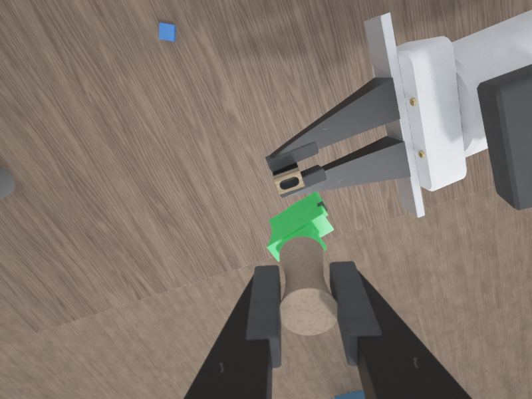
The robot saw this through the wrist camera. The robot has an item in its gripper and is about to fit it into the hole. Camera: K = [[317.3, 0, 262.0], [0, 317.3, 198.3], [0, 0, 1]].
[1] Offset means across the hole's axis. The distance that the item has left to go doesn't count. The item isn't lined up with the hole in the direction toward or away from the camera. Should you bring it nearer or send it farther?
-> Nearer
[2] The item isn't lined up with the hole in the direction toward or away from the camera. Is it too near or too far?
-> Too far
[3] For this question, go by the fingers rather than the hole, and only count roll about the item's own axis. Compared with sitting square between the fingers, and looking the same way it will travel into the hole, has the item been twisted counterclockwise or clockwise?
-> counterclockwise
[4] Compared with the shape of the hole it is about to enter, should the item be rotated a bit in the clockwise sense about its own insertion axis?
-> Yes
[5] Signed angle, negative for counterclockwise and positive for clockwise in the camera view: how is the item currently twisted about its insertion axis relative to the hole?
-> -16°
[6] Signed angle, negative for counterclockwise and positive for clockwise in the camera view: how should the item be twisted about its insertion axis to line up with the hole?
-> 16°
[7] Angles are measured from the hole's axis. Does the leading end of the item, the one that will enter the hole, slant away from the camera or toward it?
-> away
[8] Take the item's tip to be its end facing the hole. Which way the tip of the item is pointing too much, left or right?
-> It points too much to the right.
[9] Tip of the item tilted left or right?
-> Right
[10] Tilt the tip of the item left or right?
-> Left
